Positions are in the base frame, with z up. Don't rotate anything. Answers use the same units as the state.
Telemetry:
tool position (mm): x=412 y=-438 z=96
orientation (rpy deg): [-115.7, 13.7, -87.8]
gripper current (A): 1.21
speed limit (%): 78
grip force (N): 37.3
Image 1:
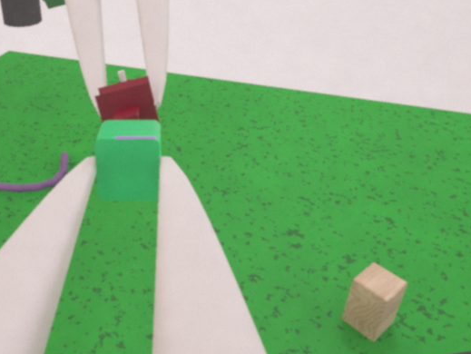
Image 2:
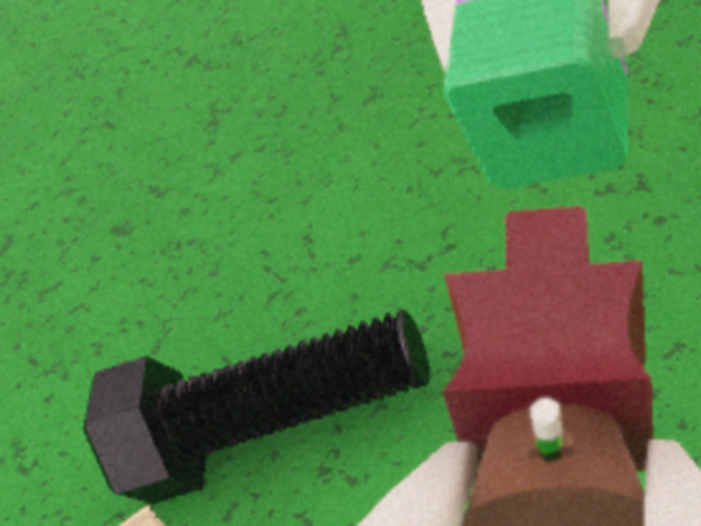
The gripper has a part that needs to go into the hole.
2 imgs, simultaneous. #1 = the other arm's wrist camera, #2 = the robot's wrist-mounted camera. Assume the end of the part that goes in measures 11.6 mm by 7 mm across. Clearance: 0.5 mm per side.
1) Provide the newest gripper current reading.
1.21 A
